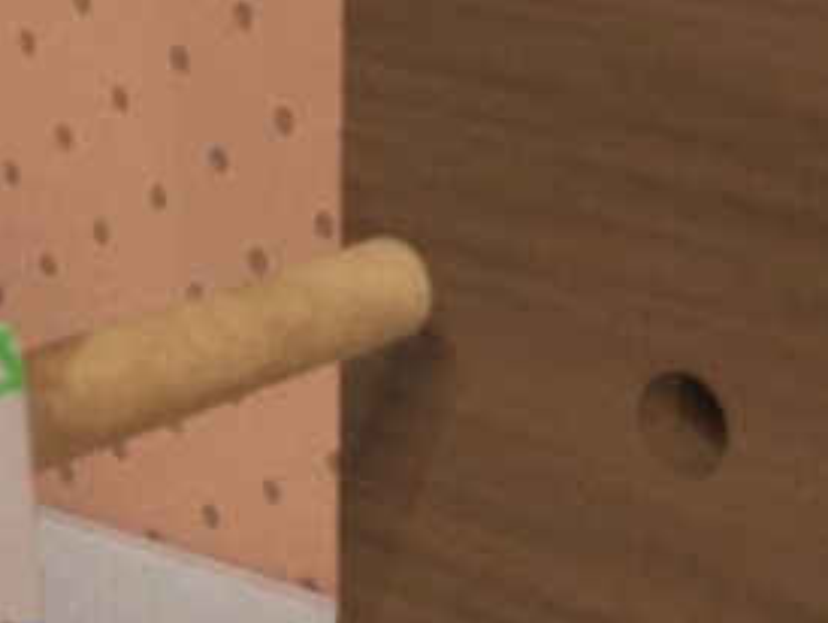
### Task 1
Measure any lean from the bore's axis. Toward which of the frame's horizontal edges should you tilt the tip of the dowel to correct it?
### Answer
Toward the bottom edge
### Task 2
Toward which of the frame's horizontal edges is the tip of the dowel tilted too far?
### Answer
Toward the top edge
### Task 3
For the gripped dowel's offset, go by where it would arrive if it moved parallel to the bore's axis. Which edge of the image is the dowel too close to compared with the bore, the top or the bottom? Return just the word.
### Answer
top
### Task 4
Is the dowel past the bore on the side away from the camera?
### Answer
Yes
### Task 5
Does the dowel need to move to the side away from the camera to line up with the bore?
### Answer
No
